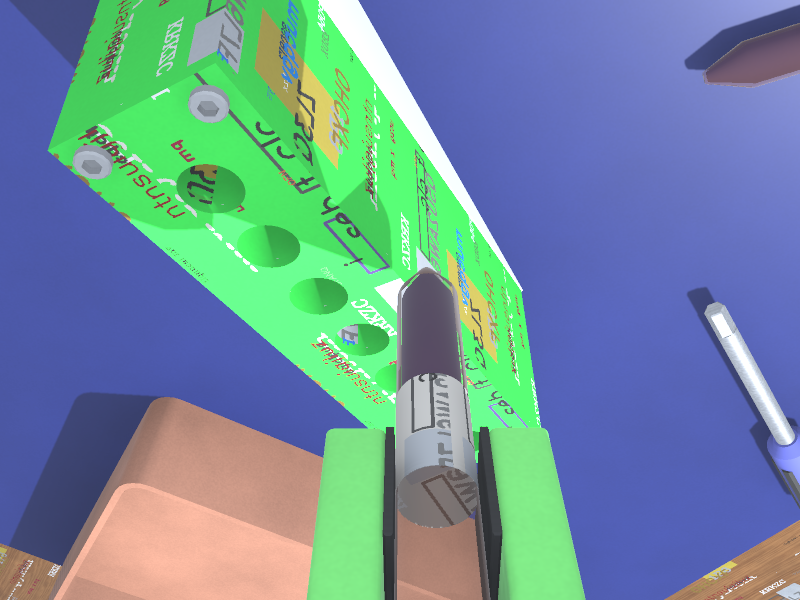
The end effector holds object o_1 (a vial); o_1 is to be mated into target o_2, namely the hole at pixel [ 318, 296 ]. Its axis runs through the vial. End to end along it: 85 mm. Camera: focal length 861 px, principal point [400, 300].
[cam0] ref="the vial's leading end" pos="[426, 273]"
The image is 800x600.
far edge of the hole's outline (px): [320, 314]
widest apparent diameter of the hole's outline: 59 px
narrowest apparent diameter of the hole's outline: 37 px
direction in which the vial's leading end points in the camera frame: [0.00, -0.51, 0.86]
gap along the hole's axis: 3.4 mm
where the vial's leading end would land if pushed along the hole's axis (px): [425, 260]
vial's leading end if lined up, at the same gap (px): [318, 309]

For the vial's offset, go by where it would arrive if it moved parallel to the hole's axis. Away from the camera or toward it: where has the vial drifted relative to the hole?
Toward it

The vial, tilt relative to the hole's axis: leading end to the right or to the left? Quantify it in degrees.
right, 2 deg

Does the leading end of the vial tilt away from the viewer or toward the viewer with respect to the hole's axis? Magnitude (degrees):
away, 20 deg

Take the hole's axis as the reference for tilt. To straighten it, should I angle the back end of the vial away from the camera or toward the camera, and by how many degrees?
Away from the camera, 20 degrees
